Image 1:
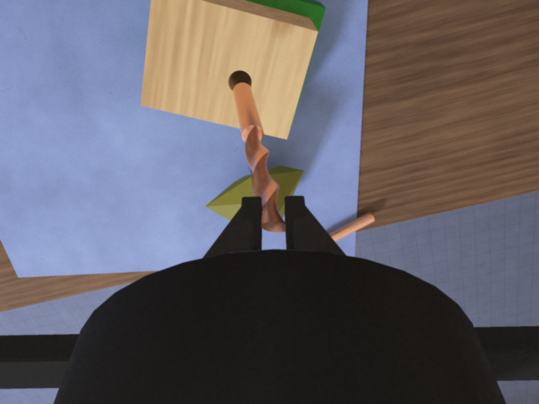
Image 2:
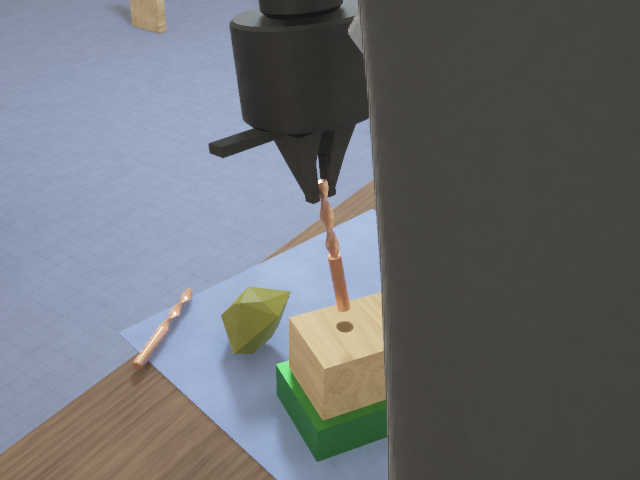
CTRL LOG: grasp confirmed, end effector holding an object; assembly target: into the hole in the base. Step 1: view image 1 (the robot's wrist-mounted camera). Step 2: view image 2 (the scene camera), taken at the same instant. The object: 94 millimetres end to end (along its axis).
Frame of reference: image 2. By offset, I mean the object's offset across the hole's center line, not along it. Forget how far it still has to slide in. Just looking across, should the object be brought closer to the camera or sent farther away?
farther away

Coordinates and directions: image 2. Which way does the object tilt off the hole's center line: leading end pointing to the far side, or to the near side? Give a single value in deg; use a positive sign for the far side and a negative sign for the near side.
+1

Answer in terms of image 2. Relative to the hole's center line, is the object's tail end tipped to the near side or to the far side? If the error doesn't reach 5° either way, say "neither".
neither

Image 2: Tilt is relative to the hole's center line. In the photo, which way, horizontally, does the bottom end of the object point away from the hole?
Right

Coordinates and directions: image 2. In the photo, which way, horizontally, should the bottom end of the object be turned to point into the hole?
Left
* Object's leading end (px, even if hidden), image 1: [242, 90]
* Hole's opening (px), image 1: [240, 82]
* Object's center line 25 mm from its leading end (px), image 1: [248, 115]
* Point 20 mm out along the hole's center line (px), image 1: [237, 94]
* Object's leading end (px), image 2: [344, 308]
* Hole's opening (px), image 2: [344, 326]
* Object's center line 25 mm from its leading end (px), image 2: [338, 277]
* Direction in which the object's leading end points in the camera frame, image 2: [0.16, 0.82, 0.55]
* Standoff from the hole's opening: 15.6 mm
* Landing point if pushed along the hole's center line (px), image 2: [343, 327]
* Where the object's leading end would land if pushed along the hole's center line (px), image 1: [243, 81]
